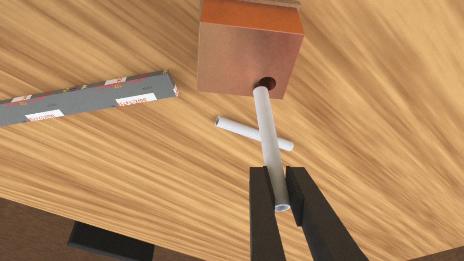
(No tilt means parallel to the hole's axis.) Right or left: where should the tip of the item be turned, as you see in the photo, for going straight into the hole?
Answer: right

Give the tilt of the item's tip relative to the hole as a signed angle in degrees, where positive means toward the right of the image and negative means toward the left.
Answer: -3.2°

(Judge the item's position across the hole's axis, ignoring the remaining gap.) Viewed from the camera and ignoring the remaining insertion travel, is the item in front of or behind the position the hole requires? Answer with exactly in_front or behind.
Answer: behind

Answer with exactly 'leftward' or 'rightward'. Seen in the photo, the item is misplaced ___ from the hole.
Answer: leftward

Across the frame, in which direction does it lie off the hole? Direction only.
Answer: left

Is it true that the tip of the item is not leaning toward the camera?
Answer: No

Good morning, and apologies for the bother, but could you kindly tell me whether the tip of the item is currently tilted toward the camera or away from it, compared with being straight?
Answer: Toward

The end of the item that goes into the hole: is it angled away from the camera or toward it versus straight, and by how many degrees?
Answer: Toward the camera, 8.8°
